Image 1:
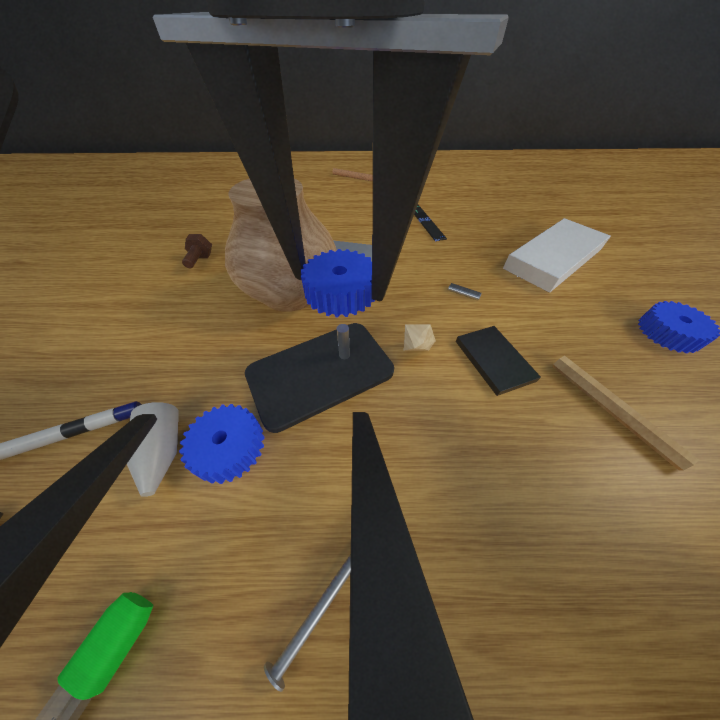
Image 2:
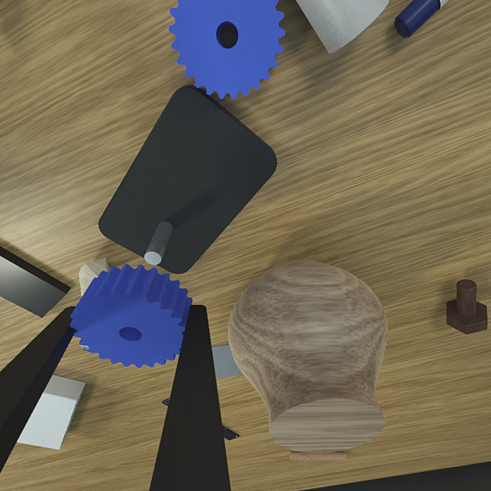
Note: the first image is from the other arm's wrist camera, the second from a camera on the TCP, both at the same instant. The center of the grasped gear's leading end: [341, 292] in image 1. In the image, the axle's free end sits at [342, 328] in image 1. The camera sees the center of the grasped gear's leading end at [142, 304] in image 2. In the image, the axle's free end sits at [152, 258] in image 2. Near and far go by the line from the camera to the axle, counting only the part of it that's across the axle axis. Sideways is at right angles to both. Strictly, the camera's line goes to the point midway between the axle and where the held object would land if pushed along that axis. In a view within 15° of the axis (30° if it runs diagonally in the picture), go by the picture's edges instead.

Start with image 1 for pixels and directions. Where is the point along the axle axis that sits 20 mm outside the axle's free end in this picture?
[341, 306]
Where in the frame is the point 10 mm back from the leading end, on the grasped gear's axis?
[340, 278]
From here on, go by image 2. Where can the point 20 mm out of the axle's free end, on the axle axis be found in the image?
[141, 285]
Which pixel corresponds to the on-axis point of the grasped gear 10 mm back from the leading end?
[135, 322]
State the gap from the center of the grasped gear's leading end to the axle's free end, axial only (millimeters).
27.4
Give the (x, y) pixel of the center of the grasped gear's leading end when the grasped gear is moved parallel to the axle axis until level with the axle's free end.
[157, 264]
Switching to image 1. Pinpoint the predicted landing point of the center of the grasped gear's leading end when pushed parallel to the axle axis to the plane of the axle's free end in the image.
[343, 323]
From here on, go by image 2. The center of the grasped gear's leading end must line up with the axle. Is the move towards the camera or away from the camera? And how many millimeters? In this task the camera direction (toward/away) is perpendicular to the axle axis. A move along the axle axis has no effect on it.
3.1 mm towards
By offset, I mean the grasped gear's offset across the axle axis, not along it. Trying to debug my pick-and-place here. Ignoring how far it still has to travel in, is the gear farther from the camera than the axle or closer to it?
Farther
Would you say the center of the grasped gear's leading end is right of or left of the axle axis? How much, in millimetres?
3.3 mm right
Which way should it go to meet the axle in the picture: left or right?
Left
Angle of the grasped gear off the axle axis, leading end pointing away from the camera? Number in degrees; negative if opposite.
0
